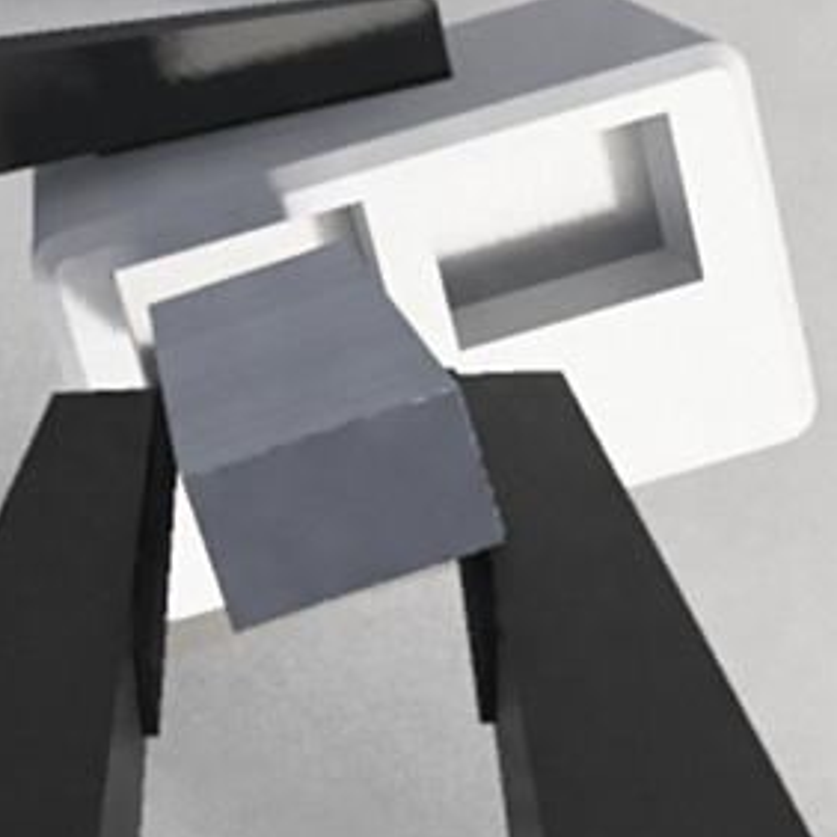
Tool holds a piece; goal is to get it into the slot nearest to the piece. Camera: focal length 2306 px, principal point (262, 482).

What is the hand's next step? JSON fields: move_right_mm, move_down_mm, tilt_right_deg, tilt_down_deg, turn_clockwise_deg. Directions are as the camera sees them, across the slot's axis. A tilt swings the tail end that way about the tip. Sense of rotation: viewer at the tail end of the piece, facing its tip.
{"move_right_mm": 0.7, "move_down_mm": 2.2, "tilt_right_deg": 0, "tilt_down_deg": 3, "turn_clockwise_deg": 2}

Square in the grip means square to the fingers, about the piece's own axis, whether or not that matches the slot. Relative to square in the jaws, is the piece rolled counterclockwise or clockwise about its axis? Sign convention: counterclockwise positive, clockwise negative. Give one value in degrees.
15

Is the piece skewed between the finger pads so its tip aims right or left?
left

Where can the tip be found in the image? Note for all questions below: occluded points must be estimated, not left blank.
(264, 328)

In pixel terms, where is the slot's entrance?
(260, 321)

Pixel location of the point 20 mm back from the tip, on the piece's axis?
(291, 389)

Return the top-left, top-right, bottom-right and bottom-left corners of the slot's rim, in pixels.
(109, 273), (362, 199), (407, 368), (161, 440)

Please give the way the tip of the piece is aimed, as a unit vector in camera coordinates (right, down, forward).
[-0.08, -0.26, 0.96]

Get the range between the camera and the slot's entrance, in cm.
17.5 cm

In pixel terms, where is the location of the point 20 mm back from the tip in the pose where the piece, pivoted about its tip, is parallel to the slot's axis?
(294, 406)

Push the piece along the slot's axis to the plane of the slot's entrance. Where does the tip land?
(251, 292)
